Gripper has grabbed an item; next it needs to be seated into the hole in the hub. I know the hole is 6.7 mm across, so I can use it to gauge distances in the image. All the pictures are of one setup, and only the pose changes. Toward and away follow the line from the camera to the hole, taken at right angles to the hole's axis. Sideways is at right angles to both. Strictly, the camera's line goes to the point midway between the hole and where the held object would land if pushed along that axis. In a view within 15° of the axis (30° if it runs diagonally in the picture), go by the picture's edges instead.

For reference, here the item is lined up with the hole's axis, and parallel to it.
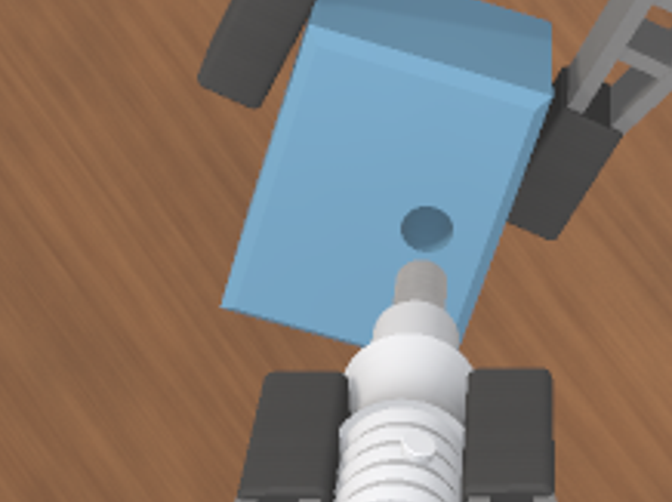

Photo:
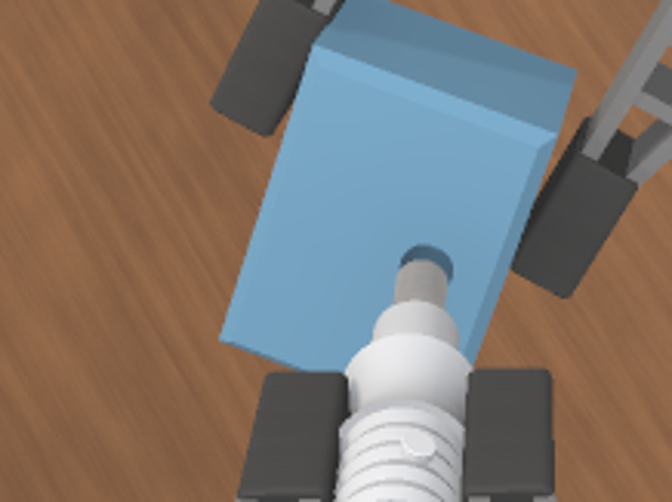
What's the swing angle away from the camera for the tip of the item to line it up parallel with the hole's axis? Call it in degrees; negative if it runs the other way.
3
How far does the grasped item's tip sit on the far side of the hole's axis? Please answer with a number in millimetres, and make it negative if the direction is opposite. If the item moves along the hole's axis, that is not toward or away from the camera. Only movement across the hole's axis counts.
0
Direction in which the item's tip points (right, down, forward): [0.02, -0.34, 0.94]

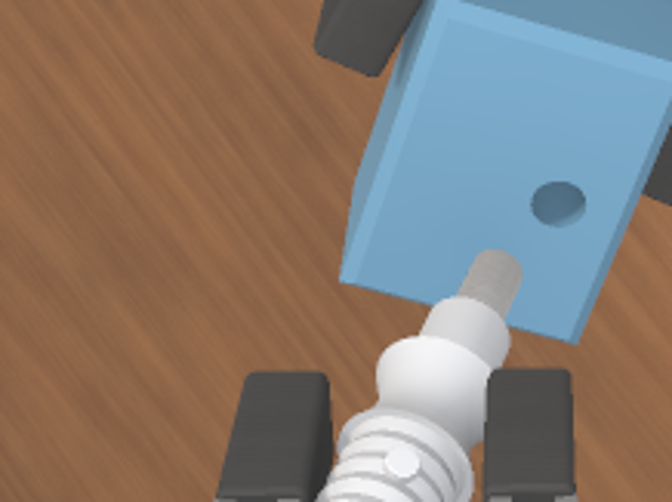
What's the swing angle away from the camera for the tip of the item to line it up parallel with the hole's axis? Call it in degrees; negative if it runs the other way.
2
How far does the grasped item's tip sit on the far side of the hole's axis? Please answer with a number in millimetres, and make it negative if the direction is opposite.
5
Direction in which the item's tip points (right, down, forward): [0.30, -0.42, 0.86]

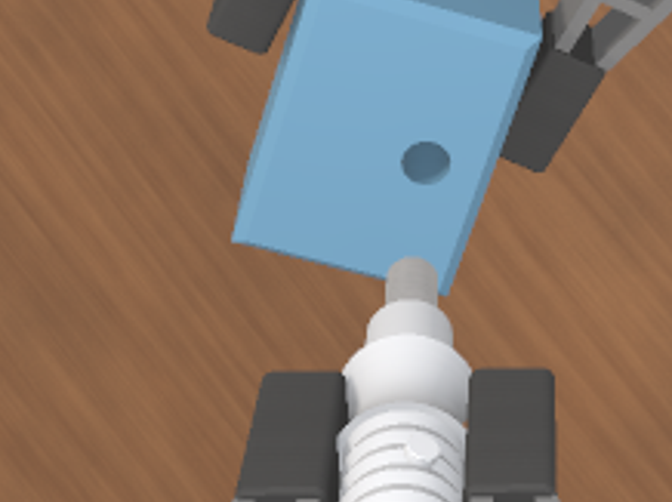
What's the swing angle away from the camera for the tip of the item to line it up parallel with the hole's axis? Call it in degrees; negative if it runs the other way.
0
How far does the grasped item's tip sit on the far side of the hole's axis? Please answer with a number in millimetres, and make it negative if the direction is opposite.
-1
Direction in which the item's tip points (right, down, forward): [-0.02, -0.36, 0.93]

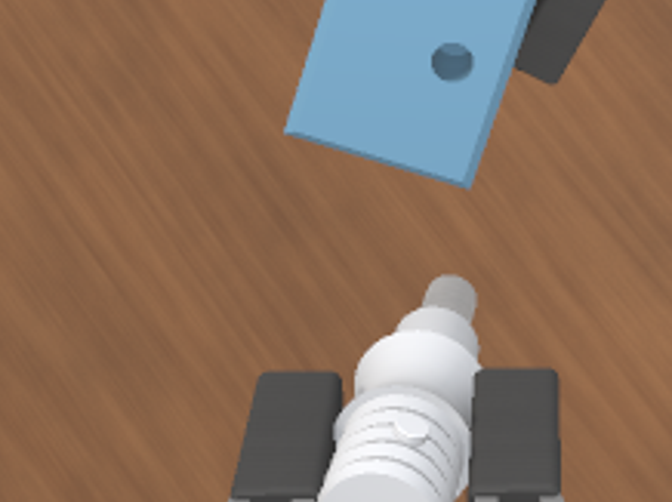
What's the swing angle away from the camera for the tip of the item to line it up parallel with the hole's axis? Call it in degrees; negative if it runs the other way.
0
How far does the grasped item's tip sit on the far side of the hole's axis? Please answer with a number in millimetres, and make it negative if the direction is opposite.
3
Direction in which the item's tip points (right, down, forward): [0.13, -0.24, 0.96]
